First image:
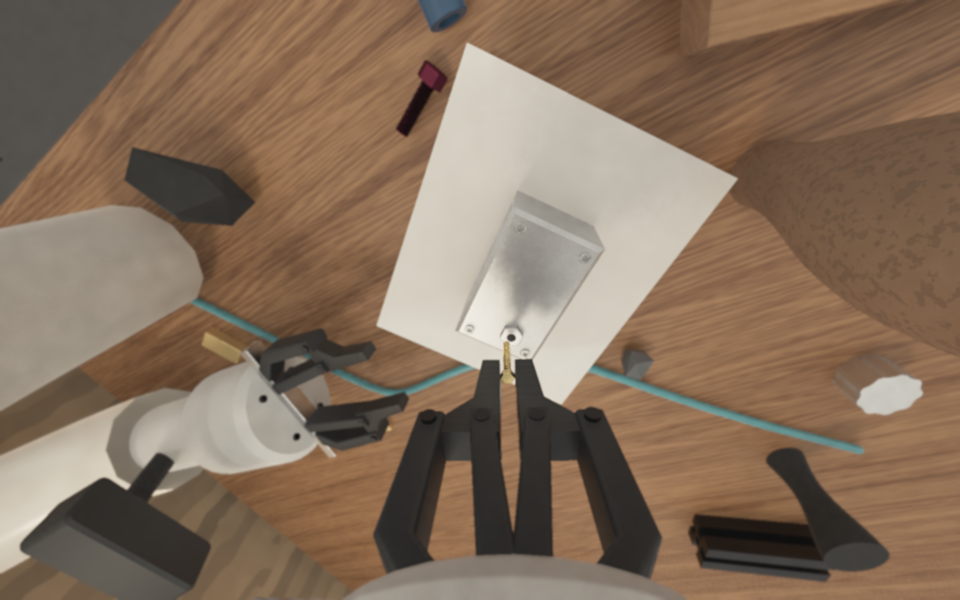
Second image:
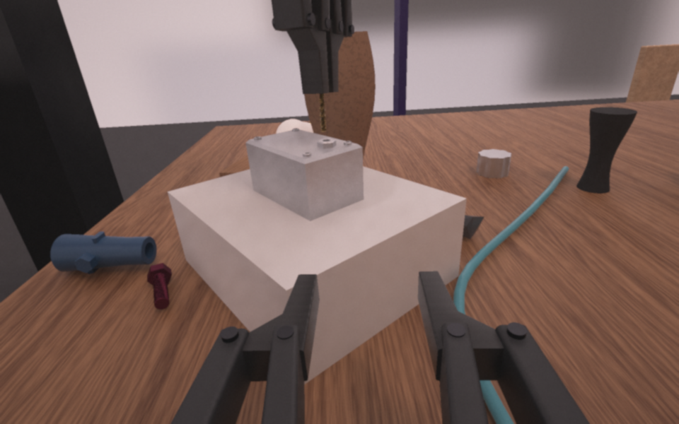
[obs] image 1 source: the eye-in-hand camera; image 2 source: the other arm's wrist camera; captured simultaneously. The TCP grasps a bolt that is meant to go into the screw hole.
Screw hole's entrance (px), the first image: (511, 337)
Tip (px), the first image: (506, 343)
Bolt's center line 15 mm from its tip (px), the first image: (507, 365)
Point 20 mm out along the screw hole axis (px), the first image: (508, 367)
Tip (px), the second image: (323, 131)
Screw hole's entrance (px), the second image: (326, 140)
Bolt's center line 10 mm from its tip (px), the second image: (322, 111)
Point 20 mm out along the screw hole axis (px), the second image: (323, 101)
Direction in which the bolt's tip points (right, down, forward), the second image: [0.04, 0.94, 0.34]
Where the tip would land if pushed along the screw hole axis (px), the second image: (324, 141)
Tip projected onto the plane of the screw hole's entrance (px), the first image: (507, 336)

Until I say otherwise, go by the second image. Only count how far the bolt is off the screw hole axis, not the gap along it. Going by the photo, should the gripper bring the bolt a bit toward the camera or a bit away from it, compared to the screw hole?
A bit away from the camera, 1.3 mm.

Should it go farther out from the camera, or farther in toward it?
Farther out from the camera, 1.3 mm.

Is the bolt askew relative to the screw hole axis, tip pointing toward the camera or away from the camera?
Toward

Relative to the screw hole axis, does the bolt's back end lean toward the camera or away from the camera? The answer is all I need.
Away

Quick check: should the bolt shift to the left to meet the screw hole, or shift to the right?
It should shift to the right.

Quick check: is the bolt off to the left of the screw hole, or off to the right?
It's off to the left.
